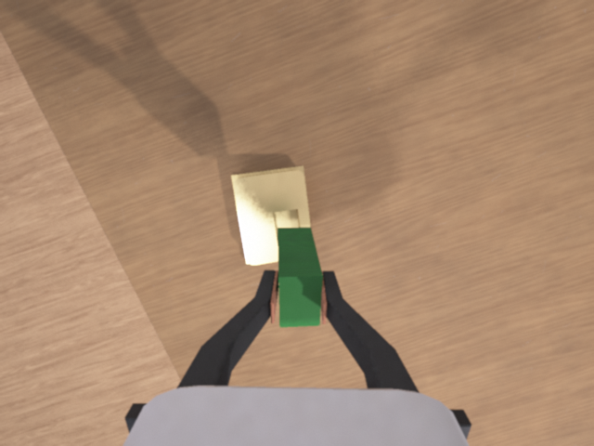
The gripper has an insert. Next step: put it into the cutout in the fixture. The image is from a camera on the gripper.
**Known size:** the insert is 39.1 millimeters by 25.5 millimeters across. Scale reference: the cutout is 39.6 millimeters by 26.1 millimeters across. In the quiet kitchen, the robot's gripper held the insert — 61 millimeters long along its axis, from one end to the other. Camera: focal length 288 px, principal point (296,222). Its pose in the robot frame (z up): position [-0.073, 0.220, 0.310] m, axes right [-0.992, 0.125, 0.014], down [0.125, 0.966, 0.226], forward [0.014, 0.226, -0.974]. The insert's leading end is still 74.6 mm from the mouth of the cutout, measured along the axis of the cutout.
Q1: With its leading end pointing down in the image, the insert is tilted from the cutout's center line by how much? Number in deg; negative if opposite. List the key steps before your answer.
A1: Leading end at (294,249)
50 mm back along its center line: (298,290)
If it were straight, that would be at (303,273)
The difference has a component of 18.1 px down in the image
At about 1.48 px/mm, that's 18.1 / 1.48 = 12.2 mm
Its tail end leans asin(12.2 / 50) = 14° that way, so its leading end points up in the image
Final answer: -14
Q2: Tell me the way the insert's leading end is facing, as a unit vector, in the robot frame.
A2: [0.03, -0.24, -0.97]
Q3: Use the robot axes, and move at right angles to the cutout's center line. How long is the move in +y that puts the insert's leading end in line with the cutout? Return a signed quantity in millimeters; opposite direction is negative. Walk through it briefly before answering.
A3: Move right ≈ 2.2 mm, along [-0.99, 0.13, -0.11]
Move down in the image ≈ 1.4 mm, along [0.12, 0.99, 0.01]
y: 2.2 × 0.13 + 1.4 × 0.99 = 1.7 mm
Final answer: 1.7
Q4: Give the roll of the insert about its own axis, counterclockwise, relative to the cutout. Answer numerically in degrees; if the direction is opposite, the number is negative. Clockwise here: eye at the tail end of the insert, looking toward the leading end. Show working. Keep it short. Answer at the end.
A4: Across its leading end, its midline runs from (277,249) to (310,248)
Matched to the cutout, that would run from (278,251) to (310,247)
So it's rolled about 6° clockwise
Final answer: -6
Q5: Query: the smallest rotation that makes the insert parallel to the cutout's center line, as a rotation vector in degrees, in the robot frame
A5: [14, -5, 2]
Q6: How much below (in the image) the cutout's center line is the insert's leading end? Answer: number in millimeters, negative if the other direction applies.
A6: -1.4
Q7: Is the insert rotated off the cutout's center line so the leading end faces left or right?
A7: right
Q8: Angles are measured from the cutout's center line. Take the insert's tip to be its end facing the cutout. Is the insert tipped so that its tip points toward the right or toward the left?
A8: Its tip points toward the right.
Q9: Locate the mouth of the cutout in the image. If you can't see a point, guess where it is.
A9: (287,229)
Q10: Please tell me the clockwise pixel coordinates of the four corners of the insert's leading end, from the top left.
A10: (277,227), (310,227), (309,269), (278,270)
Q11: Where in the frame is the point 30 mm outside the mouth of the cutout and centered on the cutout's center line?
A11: (290,236)
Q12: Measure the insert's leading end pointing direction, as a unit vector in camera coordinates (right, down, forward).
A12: [-0.07, -0.44, 0.89]
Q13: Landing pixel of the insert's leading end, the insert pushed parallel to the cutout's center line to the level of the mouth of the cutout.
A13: (285,227)
